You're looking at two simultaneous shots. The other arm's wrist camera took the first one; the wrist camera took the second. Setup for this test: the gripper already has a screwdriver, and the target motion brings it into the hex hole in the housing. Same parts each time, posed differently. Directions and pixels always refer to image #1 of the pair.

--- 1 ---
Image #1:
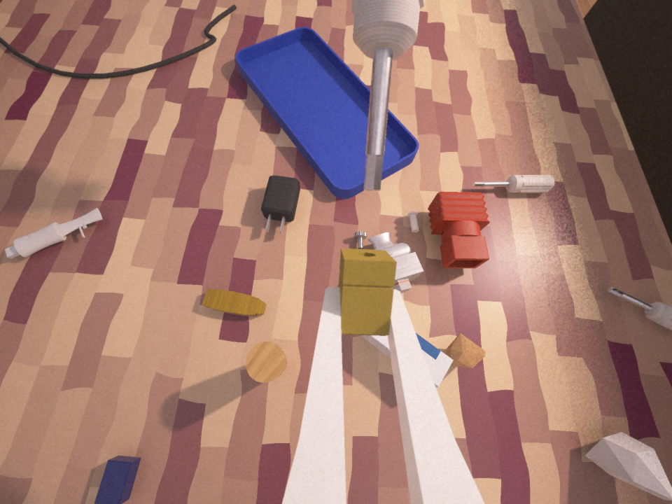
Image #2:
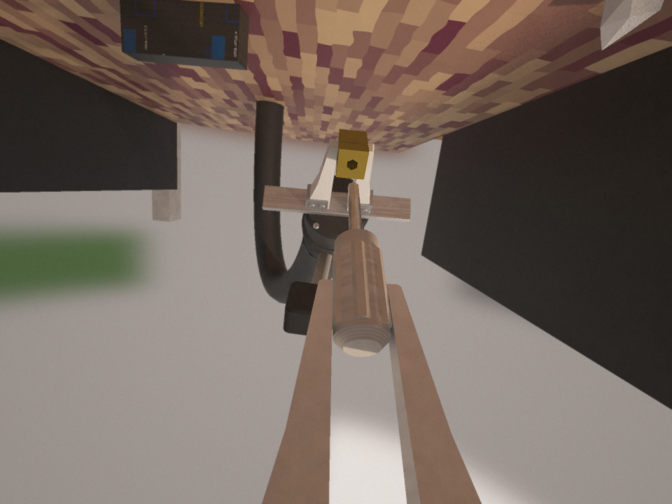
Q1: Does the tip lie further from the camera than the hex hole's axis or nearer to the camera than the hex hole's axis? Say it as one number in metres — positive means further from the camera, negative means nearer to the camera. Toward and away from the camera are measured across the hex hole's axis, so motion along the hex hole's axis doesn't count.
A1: 0.000

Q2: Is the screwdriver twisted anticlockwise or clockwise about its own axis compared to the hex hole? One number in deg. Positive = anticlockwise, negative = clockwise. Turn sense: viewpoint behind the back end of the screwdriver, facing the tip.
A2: 0

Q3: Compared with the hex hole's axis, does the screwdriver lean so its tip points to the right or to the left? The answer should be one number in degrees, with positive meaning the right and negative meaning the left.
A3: 0

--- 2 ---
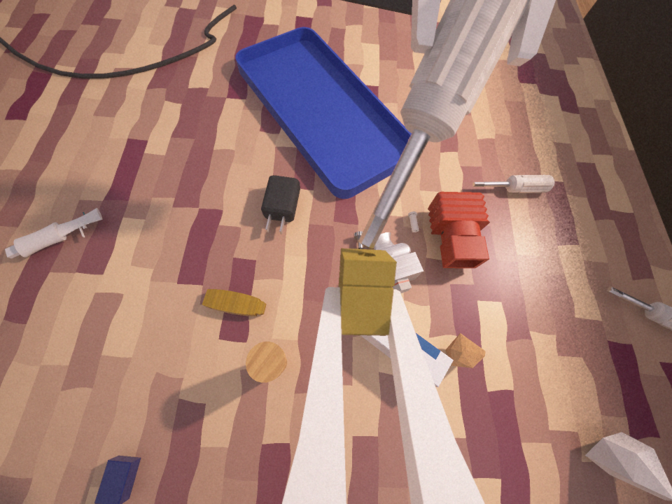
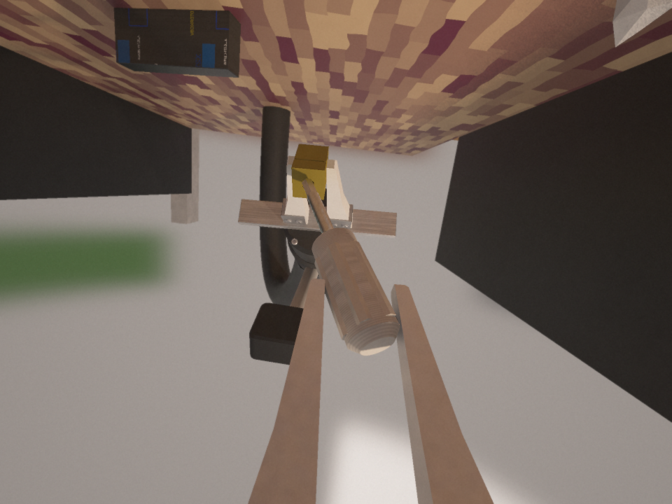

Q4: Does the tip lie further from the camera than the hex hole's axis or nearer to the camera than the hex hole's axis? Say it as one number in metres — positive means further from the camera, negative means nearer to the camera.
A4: 0.002

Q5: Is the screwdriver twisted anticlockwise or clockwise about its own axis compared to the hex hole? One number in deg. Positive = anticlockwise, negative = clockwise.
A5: 16

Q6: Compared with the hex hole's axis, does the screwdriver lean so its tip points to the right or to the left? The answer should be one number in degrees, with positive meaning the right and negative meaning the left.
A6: -22
